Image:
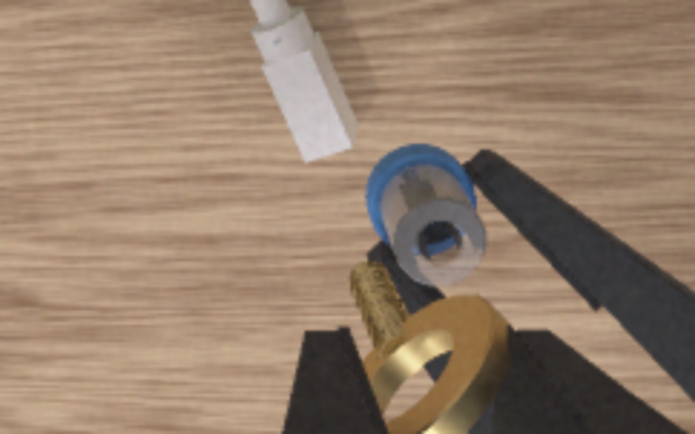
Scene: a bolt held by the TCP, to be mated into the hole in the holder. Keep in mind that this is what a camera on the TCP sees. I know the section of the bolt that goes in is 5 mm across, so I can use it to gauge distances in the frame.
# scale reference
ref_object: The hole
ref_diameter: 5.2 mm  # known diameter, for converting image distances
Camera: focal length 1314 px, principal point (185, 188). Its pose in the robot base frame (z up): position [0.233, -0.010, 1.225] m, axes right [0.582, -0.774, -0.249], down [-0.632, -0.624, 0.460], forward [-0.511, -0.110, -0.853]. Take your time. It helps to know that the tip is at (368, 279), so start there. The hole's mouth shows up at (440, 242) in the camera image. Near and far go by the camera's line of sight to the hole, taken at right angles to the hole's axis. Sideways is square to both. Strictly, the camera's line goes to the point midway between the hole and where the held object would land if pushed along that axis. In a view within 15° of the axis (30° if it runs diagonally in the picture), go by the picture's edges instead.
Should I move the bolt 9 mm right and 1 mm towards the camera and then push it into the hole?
Not yet. Swing the bolt's rear end 4 degrees left and 4 degrees towards the camera, pivoting on its tip. Then make that move, and slide it straight in.
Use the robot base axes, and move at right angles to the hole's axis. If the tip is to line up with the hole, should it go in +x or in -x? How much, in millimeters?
+x, 8 mm
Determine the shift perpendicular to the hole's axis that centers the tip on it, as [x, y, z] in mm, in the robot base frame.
[8.3, -3.5, -2.7]
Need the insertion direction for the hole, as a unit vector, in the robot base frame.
[-0.31, 0.00, -0.95]
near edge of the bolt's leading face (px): (361, 261)
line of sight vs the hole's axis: 18 degrees
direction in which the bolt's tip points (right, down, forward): [-0.02, -0.28, 0.96]
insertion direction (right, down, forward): [0.06, -0.24, 0.97]
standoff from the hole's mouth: 0 mm
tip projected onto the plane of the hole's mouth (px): (368, 278)
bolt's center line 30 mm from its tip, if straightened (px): (392, 375)
